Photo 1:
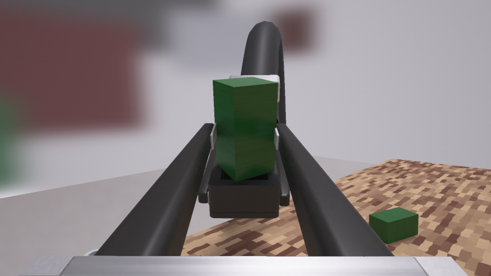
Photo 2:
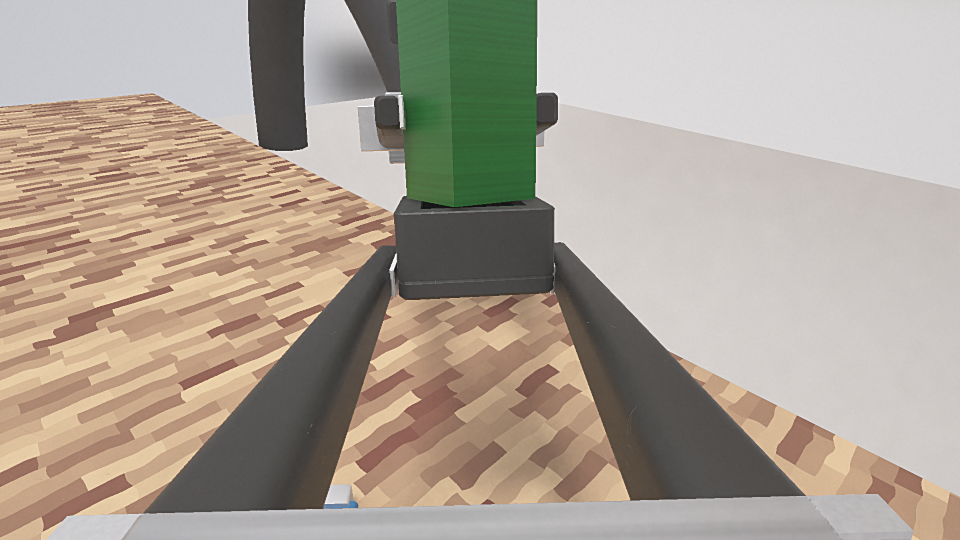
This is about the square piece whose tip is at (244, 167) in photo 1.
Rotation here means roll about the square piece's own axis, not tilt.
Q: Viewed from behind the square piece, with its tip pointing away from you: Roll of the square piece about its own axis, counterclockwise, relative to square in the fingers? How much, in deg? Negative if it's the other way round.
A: 29.2
